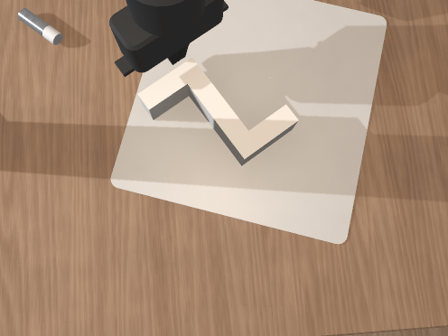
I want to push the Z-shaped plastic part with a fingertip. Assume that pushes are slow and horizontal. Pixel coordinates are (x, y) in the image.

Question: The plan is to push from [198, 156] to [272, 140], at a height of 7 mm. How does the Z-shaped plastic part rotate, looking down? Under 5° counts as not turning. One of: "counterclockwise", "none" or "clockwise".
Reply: counterclockwise

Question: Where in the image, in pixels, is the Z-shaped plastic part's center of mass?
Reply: [217, 112]

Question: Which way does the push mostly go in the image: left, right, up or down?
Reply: right
